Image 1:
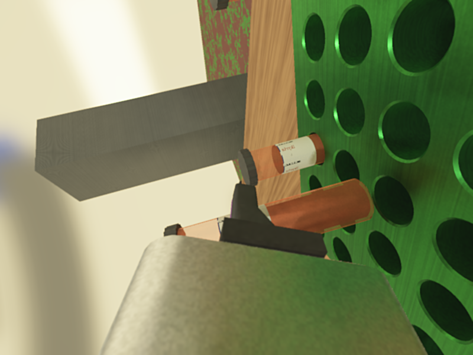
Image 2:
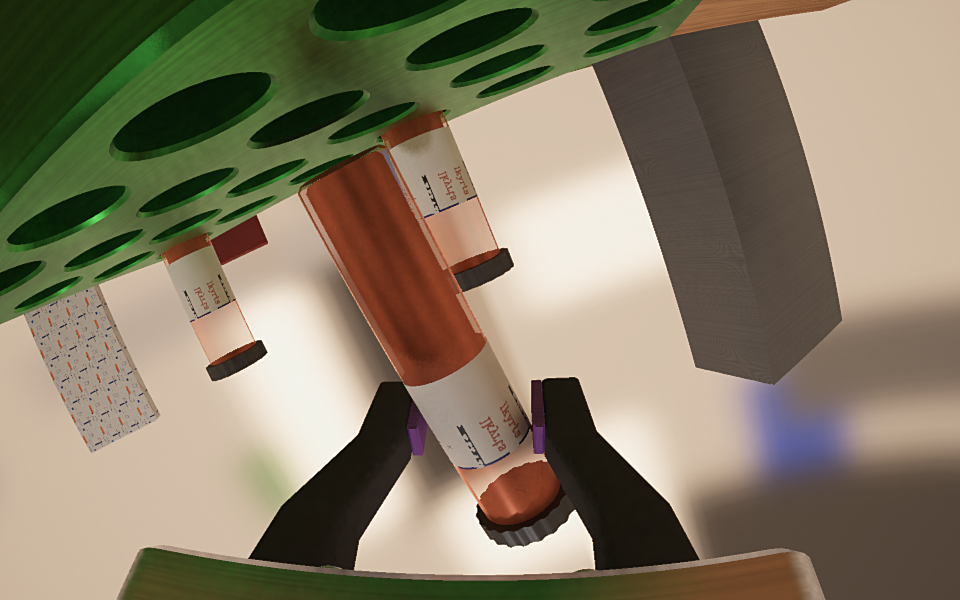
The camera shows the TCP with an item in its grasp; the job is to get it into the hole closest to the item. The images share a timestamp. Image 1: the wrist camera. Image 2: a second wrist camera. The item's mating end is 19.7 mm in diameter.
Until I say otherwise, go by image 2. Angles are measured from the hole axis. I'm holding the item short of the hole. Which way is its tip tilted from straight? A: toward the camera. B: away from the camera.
A
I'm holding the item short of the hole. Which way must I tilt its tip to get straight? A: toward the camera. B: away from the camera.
B
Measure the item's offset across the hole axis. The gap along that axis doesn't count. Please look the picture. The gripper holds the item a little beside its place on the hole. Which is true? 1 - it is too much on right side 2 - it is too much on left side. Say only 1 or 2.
1
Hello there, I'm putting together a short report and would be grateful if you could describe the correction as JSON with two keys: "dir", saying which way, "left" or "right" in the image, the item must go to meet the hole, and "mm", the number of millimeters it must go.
{"dir": "left", "mm": 2}
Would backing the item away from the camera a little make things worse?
Yes
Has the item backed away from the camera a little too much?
Yes
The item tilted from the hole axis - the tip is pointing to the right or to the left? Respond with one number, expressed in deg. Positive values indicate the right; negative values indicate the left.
-5
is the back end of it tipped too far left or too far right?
right
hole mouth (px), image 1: x=390, y=201
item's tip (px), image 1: x=361, y=198
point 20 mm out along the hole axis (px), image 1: x=350, y=214
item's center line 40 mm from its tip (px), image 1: x=279, y=222
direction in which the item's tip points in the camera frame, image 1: [0.96, -0.27, 0.04]
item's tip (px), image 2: x=340, y=165
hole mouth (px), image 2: x=308, y=120
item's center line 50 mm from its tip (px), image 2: x=455, y=379
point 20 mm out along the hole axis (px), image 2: x=349, y=219
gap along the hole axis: 9 mm
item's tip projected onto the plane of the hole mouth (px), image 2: x=322, y=122
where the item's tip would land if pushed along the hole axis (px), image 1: x=379, y=192
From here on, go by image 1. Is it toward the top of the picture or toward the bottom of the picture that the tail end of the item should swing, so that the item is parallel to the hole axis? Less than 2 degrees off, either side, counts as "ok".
ok
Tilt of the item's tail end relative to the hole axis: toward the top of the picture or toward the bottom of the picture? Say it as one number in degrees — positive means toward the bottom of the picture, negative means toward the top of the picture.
-2
